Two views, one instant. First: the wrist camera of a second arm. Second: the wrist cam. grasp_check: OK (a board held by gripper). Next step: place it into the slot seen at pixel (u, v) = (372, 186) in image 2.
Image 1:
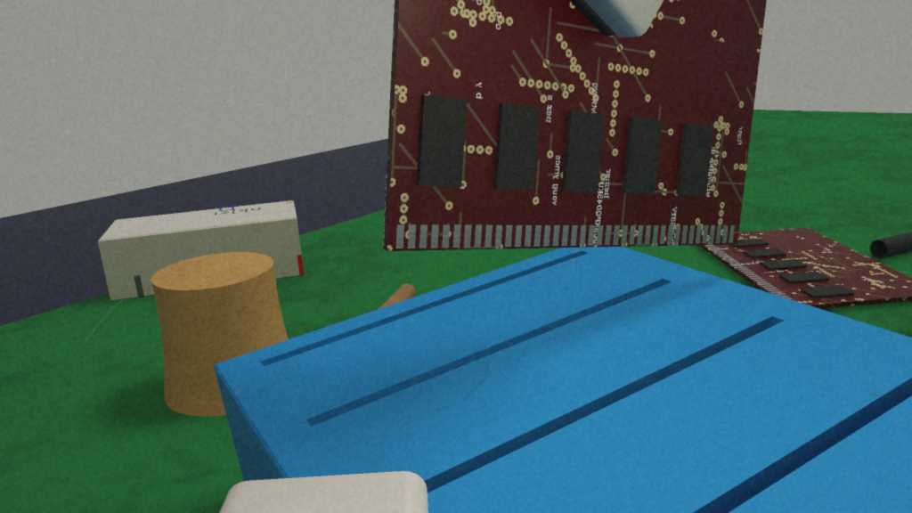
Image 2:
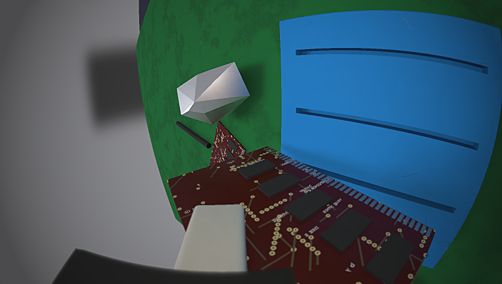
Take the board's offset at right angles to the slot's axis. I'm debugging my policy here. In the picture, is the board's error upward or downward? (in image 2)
Upward
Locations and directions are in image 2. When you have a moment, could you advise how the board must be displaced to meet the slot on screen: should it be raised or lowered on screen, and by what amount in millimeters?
Lowered, 6.4 mm
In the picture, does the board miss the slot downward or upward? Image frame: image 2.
It misses upward in the picture.
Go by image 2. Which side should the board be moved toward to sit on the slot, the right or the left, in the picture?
right
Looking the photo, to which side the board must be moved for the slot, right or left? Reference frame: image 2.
Right
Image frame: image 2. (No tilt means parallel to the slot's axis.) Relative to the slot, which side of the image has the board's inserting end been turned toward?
Right
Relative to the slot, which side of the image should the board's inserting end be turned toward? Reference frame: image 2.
Left
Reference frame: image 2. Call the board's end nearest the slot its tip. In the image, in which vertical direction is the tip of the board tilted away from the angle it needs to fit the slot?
Up
